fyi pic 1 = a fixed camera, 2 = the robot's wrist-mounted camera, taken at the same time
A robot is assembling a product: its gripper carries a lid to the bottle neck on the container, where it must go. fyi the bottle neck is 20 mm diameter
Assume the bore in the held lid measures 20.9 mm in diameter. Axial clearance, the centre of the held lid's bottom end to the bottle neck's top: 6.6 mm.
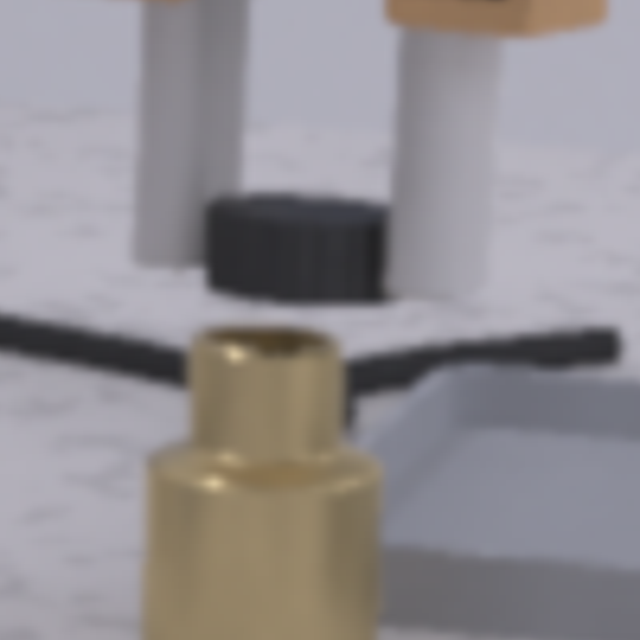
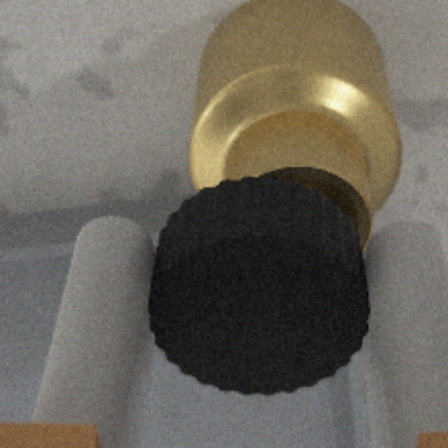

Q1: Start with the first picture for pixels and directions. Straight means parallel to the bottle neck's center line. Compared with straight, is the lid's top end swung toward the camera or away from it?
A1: The top end is swung away from the camera.

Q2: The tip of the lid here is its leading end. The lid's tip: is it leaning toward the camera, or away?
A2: toward

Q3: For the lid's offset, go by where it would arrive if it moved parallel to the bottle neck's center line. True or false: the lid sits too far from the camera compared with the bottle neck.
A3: False

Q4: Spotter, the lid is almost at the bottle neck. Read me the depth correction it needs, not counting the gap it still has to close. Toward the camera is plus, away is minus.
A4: -1.6 mm
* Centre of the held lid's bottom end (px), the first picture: (305, 292)
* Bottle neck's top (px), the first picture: (267, 338)
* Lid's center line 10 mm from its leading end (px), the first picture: (307, 215)
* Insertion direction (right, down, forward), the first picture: [-0.06, 0.95, 0.31]
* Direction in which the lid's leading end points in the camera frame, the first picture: [-0.07, 0.96, 0.27]
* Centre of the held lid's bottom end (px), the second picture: (258, 260)
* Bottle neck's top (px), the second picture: (297, 228)
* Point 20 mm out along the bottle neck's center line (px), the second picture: (301, 329)
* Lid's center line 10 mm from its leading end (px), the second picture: (258, 314)
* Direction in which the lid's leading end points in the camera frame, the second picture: [0.03, -0.62, 0.79]
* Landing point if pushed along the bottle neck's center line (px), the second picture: (259, 229)
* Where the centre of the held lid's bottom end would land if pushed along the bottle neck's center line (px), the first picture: (303, 342)
